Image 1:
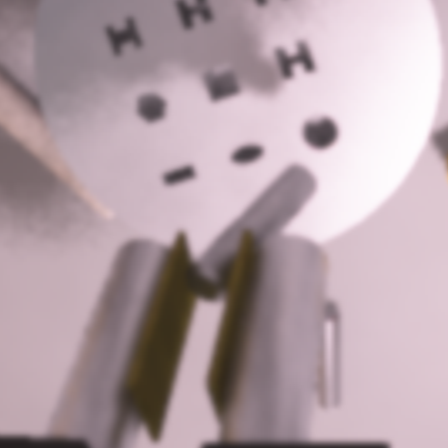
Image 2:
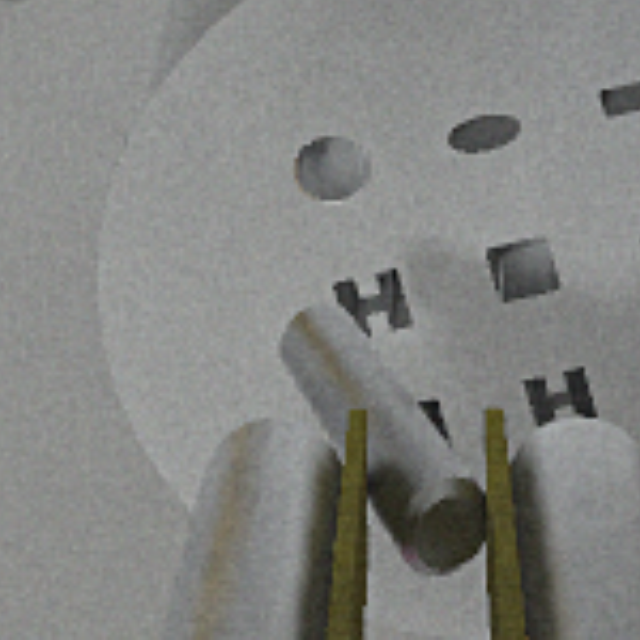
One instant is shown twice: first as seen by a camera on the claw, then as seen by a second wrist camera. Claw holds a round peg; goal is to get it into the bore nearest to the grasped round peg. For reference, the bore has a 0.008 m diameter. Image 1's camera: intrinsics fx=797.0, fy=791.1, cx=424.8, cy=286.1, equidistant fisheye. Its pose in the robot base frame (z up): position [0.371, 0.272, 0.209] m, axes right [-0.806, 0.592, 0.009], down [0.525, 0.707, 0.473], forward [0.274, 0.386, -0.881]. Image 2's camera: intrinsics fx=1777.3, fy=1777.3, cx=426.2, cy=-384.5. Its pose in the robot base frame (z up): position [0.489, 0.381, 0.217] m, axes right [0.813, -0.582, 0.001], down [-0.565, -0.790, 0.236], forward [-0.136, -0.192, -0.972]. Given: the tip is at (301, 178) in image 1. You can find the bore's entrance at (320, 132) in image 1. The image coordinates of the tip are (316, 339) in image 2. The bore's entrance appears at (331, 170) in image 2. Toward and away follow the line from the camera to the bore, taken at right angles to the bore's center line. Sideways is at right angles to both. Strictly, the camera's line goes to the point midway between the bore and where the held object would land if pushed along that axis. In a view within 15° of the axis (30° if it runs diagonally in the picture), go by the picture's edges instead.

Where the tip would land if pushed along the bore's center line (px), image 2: (332, 170)
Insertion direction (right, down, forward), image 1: [-0.01, -0.47, 0.88]
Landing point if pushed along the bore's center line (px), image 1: (319, 132)
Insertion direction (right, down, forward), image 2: [0.00, -0.24, 0.97]

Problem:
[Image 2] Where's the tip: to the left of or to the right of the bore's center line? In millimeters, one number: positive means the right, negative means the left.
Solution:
0

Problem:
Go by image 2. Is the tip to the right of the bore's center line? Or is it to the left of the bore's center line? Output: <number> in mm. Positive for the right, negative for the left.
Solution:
0
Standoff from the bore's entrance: 30 mm
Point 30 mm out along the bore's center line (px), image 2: (314, 342)
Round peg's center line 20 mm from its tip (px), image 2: (386, 442)

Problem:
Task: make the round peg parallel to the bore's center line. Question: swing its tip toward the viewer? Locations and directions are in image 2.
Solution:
Yes

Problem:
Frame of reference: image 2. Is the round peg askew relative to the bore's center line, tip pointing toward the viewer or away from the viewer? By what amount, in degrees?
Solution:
13° away
